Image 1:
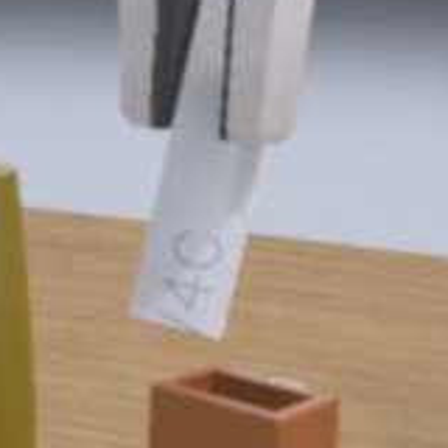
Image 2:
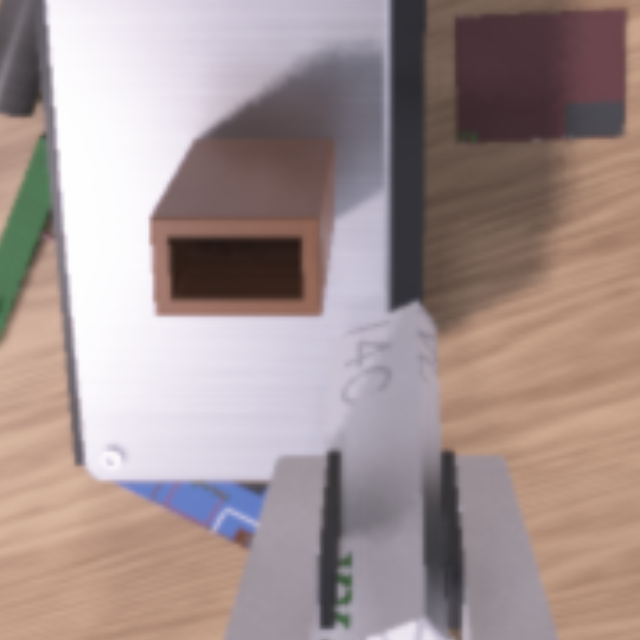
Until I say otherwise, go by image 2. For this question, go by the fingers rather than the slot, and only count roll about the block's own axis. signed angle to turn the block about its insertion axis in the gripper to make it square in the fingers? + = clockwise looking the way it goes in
+31.1°
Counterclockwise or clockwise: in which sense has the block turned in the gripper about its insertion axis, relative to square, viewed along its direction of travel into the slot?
Counterclockwise
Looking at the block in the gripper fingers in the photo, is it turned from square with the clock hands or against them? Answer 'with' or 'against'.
against
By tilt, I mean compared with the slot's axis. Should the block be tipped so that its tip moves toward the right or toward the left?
Its tip should move toward the right.
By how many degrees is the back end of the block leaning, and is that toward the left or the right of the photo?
3.3°, toward the right.
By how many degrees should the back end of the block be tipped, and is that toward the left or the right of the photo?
3.3°, toward the left.
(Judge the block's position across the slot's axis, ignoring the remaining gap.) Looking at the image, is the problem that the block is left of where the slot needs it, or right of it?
It's right of it.
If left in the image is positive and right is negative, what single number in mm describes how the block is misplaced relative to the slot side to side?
-21.3 mm
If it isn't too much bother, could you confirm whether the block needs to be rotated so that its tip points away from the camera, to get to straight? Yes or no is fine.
Yes
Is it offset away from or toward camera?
Away
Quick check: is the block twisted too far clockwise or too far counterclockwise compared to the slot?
counterclockwise
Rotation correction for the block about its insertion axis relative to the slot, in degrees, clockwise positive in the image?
+31.1
